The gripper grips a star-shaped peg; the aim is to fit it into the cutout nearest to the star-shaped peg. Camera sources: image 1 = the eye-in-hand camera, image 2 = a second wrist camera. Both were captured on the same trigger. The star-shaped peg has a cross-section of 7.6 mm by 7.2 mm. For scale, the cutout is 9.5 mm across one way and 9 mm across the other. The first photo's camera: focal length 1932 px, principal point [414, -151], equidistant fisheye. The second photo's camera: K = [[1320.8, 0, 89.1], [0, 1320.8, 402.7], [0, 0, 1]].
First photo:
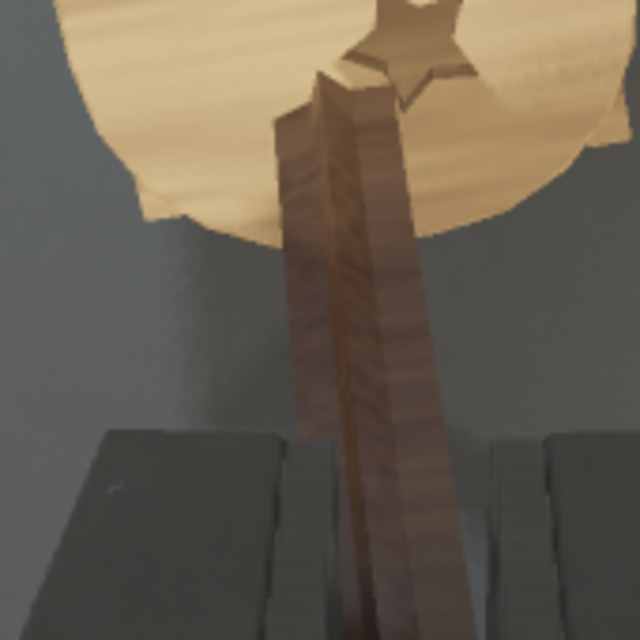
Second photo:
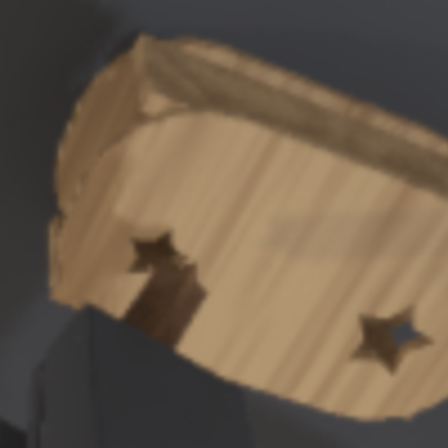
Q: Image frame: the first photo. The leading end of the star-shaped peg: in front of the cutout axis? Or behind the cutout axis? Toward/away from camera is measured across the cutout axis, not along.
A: Behind
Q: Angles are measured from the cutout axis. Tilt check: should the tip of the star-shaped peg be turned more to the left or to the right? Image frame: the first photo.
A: right
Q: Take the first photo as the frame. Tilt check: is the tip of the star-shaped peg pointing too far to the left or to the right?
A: left
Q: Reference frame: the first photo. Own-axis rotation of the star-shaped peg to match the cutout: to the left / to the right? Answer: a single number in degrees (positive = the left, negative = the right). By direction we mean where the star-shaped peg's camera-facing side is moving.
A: 11
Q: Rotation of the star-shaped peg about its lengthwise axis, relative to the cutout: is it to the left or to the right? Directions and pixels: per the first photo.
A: Right
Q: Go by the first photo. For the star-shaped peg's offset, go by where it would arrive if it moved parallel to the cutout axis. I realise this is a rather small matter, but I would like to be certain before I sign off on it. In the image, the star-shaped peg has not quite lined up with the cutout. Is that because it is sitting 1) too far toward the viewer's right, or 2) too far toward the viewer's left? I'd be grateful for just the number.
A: 2
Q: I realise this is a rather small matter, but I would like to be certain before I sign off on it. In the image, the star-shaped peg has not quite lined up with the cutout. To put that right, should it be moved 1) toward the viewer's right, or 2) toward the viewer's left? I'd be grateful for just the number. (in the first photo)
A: 1
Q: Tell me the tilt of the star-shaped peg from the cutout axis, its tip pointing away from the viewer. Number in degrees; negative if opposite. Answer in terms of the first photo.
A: -20
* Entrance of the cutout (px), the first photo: [412, 45]
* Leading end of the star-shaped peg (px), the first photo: [339, 116]
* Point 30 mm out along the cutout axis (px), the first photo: [407, 227]
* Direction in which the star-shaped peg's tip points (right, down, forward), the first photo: [-0.10, -0.55, 0.83]
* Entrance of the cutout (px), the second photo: [156, 257]
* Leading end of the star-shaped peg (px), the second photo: [180, 281]
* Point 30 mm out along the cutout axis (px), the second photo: [175, 388]
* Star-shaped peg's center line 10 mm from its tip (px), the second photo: [158, 315]
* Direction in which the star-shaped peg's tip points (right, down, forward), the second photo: [0.32, -0.50, 0.81]
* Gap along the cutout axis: 12.2 mm
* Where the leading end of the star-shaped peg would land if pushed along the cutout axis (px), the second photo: [172, 232]
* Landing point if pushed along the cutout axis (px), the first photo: [347, 52]
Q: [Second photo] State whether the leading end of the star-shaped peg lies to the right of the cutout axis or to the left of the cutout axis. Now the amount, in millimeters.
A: Right, 2.6 mm
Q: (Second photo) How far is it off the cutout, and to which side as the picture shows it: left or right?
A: 2.6 mm to the right
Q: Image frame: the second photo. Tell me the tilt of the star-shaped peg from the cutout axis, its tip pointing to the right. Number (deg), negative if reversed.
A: 19
